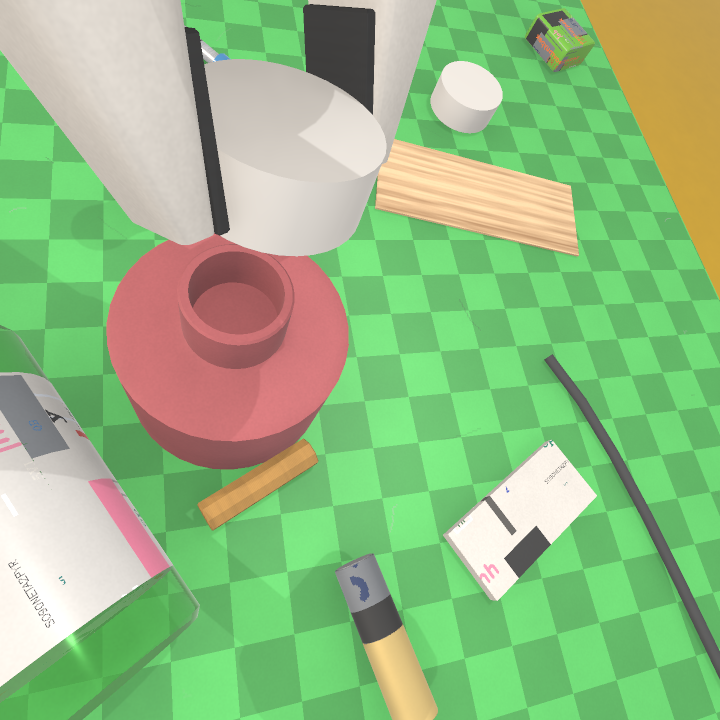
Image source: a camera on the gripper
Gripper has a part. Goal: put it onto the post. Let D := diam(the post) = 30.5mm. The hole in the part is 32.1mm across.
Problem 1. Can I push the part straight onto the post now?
Not yet. Swing the part's top 3° left and 14° toward the camera, pivoting on its leading end. Shift the part 5.0 mm left and 1.8 mm away from the camera. Then guide it straight on.
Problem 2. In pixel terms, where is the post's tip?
[237, 291]
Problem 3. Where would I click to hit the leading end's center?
[272, 192]
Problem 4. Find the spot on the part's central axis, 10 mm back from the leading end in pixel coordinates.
[282, 145]
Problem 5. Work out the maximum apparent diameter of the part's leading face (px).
188
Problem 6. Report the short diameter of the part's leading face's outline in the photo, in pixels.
112
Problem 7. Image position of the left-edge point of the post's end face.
[180, 283]
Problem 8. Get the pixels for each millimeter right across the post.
3.9
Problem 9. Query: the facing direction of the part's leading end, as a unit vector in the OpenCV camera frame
[-0.30, 0.58, 0.76]
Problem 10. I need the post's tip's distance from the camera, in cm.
14.0 cm
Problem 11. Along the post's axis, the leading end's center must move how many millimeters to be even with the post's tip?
43.2 mm
